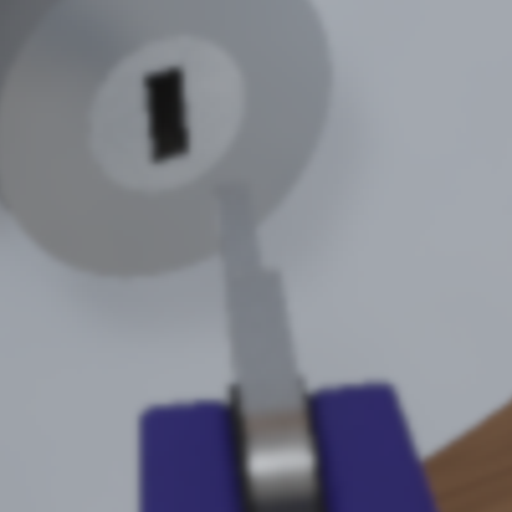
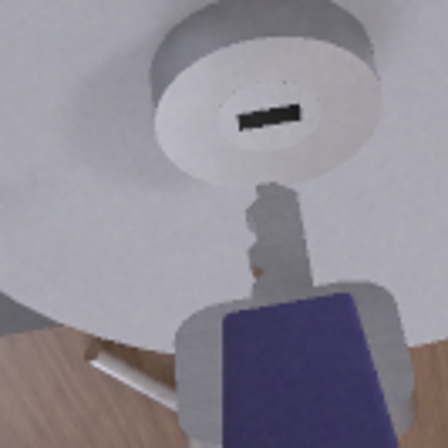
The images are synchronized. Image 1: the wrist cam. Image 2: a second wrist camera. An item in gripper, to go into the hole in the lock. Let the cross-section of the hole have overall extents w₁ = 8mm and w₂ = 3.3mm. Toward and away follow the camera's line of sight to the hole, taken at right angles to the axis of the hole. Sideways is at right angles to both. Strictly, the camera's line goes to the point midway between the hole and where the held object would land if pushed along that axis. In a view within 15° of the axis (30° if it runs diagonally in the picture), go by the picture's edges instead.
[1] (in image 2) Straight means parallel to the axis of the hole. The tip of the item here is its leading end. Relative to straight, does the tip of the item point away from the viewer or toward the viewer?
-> away

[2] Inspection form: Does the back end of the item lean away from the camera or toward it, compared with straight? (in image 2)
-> The back end leans 21° toward the camera.

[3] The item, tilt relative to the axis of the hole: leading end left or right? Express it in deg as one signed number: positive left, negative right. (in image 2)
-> 0

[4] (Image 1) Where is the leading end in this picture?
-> [231, 203]

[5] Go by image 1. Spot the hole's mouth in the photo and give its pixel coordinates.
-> [167, 114]

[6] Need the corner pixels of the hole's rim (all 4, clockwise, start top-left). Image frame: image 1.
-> [143, 75], [182, 63], [190, 153], [152, 164]

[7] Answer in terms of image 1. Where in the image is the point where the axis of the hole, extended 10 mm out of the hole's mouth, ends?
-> [221, 171]

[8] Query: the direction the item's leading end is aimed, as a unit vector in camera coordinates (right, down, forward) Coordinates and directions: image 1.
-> [-0.09, -0.51, 0.86]

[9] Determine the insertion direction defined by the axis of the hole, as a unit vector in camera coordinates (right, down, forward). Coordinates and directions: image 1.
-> [-0.43, -0.44, 0.78]

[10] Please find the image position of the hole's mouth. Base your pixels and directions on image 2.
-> [269, 116]

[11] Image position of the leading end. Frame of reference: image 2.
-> [266, 192]

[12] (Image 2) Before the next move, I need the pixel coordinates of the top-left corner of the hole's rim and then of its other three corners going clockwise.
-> [236, 114], [299, 102], [302, 119], [239, 130]

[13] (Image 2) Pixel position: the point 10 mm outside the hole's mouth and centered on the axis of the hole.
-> [279, 178]

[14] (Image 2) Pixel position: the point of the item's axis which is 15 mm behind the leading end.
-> [276, 261]

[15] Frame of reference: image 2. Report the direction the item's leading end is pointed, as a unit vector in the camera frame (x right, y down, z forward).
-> [-0.09, -0.51, 0.86]

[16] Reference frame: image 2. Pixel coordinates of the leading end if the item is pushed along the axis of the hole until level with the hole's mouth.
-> [255, 118]

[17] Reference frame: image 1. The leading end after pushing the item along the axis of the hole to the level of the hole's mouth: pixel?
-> [167, 135]

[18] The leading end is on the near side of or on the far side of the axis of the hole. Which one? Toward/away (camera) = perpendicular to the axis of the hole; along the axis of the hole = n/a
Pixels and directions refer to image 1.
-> Far side

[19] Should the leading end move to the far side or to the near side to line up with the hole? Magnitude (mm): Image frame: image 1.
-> 1 mm to the near side
